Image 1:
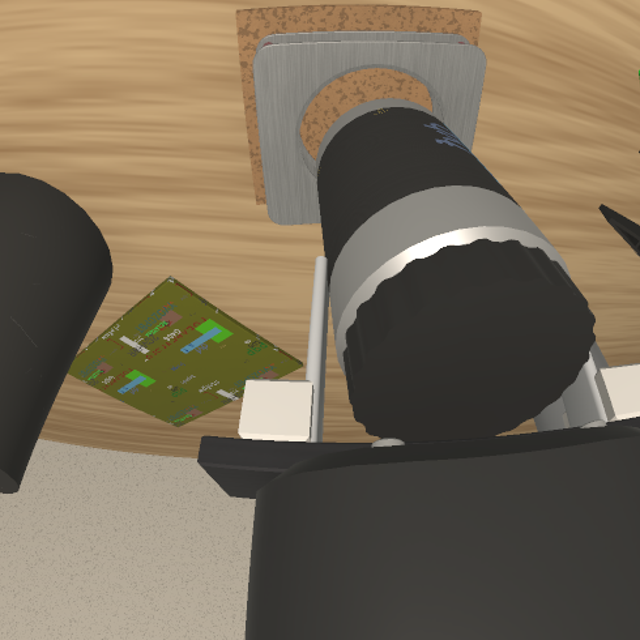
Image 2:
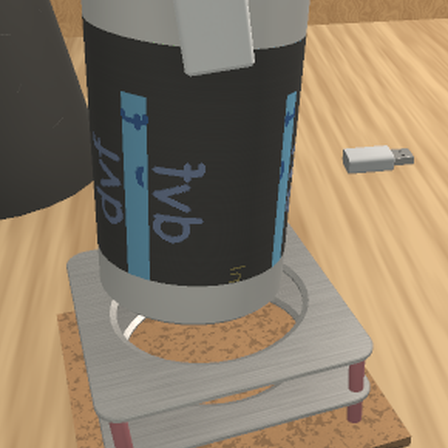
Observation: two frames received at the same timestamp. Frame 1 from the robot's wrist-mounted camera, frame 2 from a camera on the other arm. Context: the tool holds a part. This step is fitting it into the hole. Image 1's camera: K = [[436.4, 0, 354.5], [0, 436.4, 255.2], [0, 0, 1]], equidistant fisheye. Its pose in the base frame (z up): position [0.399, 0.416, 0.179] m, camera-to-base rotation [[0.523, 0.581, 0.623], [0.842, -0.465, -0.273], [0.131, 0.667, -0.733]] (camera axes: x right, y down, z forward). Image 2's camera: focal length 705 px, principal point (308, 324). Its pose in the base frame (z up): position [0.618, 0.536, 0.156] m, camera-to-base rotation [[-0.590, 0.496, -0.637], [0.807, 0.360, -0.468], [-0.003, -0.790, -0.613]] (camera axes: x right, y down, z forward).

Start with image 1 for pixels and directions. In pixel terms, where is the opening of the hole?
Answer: (373, 138)
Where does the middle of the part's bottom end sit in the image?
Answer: (386, 164)
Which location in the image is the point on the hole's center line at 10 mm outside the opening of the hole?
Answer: (378, 150)
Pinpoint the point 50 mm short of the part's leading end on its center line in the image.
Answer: (416, 230)
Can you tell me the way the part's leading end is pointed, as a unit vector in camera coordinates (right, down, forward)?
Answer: [-0.12, -0.57, 0.81]
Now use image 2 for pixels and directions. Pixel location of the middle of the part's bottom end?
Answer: (192, 278)
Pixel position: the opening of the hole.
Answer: (210, 300)
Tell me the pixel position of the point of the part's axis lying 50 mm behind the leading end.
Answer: (195, 123)
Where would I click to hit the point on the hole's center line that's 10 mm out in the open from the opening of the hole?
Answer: (207, 275)
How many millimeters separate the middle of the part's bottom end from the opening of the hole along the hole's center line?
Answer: 12.3 mm
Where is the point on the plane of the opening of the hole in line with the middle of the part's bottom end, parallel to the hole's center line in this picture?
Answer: (196, 309)
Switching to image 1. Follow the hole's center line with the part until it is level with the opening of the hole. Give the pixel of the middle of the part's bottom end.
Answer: (380, 150)
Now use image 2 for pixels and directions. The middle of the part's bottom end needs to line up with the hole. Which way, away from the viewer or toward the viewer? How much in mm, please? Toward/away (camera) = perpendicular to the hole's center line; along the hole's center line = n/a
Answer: Away, 4.0 mm
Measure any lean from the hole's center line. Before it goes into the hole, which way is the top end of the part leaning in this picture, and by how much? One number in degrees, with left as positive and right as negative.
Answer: -7°
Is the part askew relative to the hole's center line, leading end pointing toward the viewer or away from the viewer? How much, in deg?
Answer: Toward, 2°
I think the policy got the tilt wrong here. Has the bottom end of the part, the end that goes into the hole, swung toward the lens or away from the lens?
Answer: toward
